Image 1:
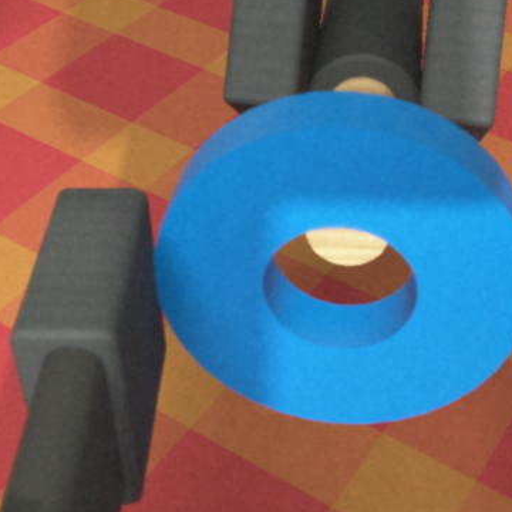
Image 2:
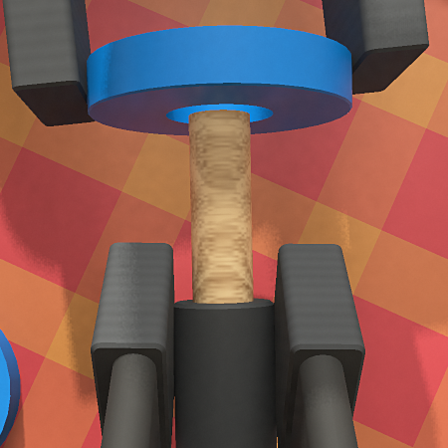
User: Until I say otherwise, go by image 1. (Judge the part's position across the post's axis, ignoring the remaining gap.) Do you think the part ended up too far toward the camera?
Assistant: No
